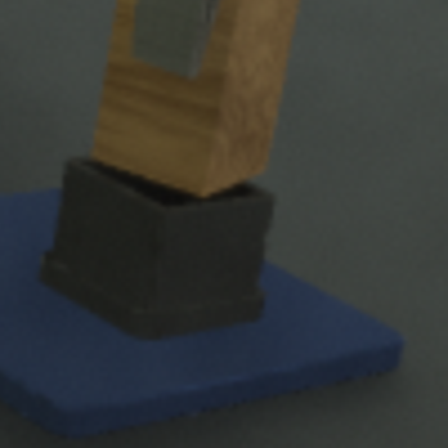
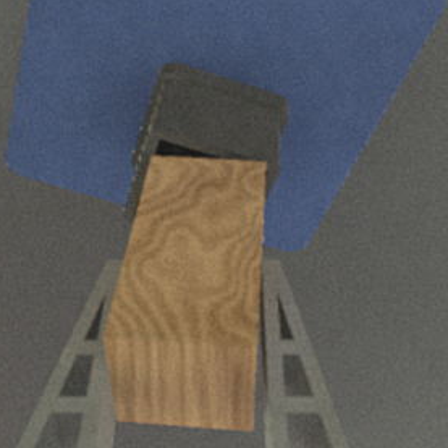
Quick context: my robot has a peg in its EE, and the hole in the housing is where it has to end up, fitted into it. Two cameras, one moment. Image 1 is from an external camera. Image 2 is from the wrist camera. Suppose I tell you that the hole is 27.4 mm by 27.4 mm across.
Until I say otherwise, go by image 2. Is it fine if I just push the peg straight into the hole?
Not yet. Turn the peg 17.9 degrees clockwise, as seen from its rear end. Move the peg 3 mm to the left and 1 mm further from the camera. Then push it straight in.
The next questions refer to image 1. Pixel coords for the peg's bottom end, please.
x=179, y=164
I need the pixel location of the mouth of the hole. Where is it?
x=171, y=178
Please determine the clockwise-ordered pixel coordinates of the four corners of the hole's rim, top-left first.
x=79, y=161, x=176, y=150, x=262, y=194, x=165, y=207
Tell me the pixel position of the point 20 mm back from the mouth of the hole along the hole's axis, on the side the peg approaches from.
x=187, y=86
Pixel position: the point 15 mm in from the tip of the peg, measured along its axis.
x=191, y=96
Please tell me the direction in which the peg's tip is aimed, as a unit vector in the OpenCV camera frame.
[-0.15, 0.89, 0.42]
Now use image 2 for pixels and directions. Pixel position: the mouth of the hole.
x=198, y=194
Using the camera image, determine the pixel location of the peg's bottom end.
x=209, y=201
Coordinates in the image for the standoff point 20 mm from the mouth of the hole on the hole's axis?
x=188, y=254
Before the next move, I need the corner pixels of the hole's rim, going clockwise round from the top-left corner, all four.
x=159, y=138, x=268, y=171, x=233, y=244, x=133, y=216
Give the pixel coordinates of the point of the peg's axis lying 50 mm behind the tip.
x=182, y=385
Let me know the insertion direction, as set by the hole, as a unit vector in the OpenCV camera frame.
[0.08, -0.58, 0.81]
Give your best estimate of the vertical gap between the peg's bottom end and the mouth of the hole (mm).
2 mm
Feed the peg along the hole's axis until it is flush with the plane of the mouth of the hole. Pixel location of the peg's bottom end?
x=210, y=194
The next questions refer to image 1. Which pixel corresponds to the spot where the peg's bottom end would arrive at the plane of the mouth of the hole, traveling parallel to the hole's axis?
x=177, y=174
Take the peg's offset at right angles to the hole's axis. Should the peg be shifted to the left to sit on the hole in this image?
Yes
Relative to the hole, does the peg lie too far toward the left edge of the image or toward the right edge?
It lies too far toward the right edge.
